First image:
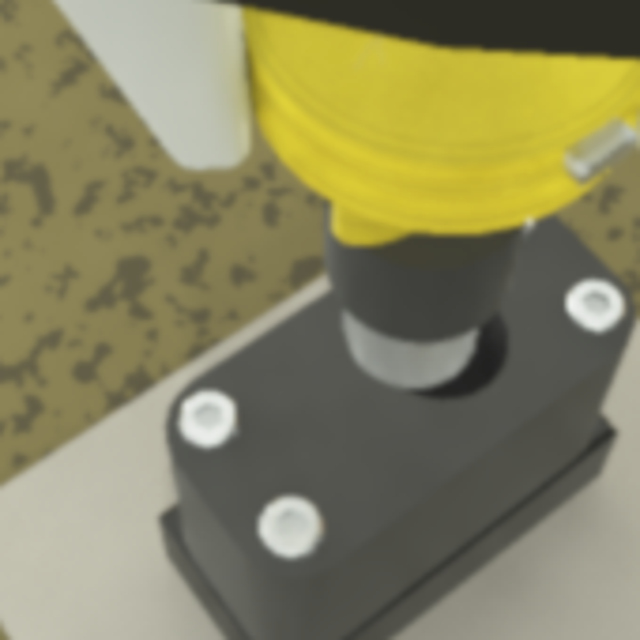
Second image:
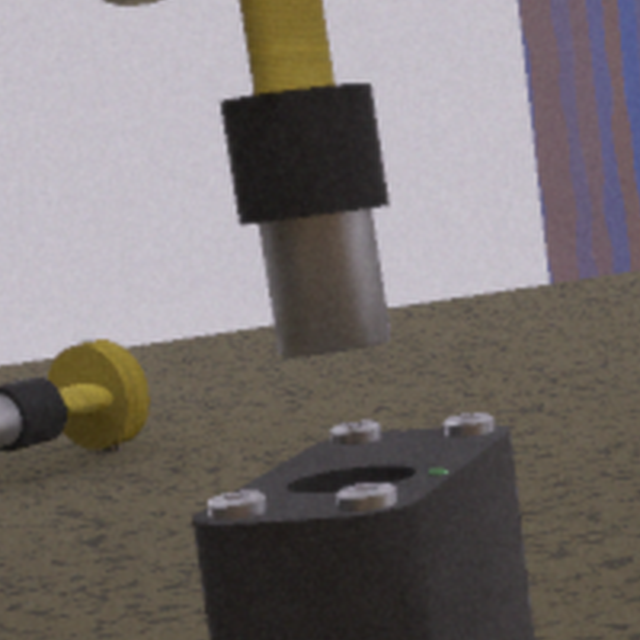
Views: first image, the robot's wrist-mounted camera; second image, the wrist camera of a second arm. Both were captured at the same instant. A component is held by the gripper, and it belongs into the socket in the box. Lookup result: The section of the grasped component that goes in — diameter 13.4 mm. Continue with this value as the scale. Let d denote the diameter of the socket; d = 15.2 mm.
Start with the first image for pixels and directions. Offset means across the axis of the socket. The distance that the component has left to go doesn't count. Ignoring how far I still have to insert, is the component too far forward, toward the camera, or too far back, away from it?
It's too far forward.
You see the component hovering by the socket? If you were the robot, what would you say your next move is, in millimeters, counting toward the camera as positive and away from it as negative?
-7.3 mm
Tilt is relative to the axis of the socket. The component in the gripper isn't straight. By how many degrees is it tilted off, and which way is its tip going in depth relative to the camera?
4°, tip away from the camera
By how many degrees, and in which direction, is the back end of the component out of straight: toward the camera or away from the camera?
4°, toward the camera
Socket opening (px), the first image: [441, 338]
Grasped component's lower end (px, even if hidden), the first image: [410, 328]
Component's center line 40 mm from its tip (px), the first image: [437, 111]
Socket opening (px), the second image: [350, 479]
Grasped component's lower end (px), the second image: [335, 349]
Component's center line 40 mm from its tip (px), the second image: [282, 8]
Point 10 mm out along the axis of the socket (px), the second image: [339, 394]
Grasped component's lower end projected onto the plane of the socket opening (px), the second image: [351, 467]
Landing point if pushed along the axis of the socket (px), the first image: [402, 390]
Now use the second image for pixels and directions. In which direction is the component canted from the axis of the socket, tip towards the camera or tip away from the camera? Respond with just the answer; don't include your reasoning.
Towards
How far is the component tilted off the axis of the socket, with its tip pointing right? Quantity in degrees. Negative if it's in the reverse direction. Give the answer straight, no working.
1
